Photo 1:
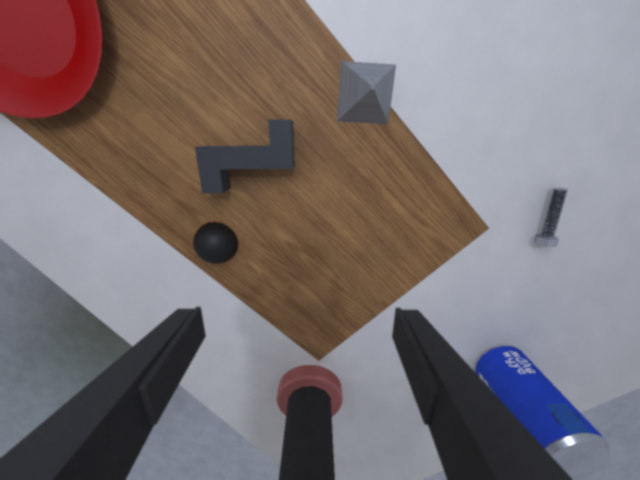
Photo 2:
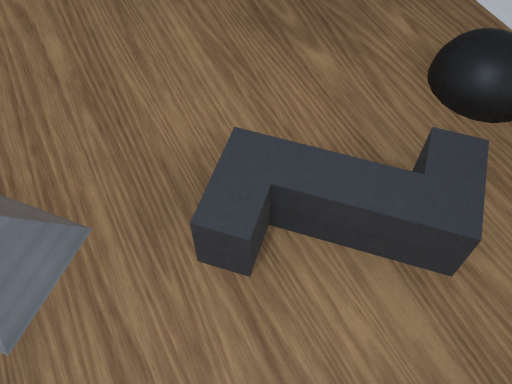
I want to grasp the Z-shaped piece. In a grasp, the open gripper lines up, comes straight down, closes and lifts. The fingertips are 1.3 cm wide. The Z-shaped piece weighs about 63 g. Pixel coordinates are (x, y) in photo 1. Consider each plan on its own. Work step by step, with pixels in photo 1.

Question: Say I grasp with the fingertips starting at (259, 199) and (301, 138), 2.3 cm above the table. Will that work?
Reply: Way in: clear.
The fingers overlap it by 0.4 cm from their tips.
They meet a corner or a slope.
That's too steep for friction to hold.
Answer: No

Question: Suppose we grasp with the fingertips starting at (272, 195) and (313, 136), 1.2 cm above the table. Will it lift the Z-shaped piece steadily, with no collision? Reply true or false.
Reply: Way in: clear.
The fingers overlap it by 1.5 cm from their tips.
They meet a corner or a slope.
That's too steep for friction to hold.
Answer: false
